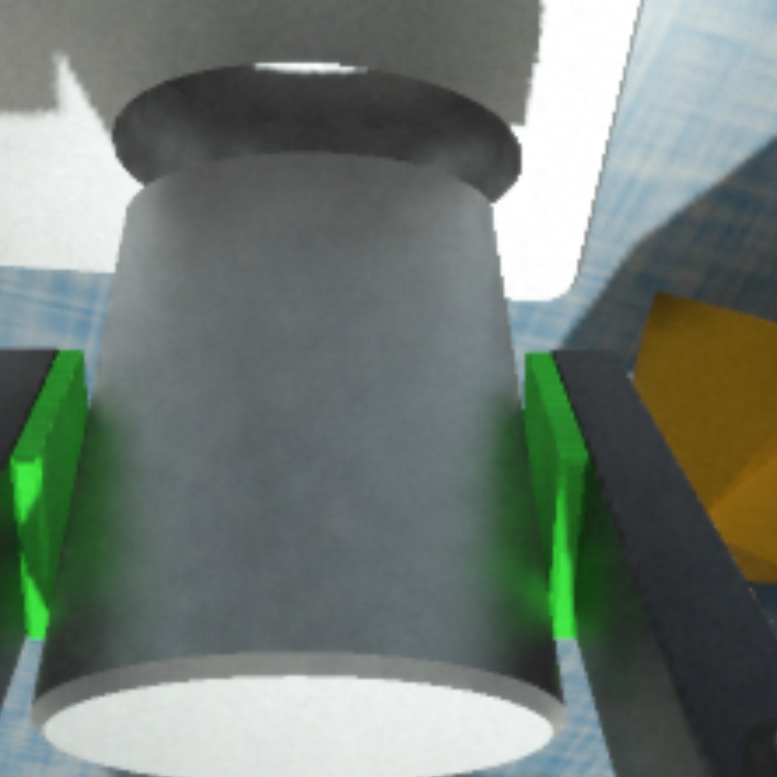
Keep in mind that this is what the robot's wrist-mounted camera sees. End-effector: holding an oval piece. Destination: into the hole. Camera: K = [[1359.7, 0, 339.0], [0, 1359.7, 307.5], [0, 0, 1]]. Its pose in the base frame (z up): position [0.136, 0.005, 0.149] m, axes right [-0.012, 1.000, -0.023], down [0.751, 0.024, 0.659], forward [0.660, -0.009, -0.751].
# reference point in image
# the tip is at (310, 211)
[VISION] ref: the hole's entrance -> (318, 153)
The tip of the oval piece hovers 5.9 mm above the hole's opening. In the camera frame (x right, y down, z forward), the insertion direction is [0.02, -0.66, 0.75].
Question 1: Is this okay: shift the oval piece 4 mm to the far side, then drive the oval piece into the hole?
Not yet. That move goes the wrong way. Turn the oval piece 3.3° clockwise, as seen from its tail end. Move the oval piece 4 mm to the near side. Then push it straight in.

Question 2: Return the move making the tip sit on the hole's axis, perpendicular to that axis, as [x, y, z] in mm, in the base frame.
[-3.7, 0.7, 0.0]

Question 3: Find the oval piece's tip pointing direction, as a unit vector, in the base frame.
[0.00, -0.03, -1.00]

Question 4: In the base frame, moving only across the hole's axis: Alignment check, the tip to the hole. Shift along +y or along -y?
+y

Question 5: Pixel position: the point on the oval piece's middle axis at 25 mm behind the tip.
(306, 368)

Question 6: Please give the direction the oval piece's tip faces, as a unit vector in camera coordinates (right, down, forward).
[0.00, -0.66, 0.75]

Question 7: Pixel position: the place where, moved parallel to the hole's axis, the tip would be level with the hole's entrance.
(312, 179)

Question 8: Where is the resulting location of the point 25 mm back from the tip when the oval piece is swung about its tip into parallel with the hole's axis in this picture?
(300, 368)

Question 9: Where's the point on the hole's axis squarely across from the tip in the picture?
(316, 184)
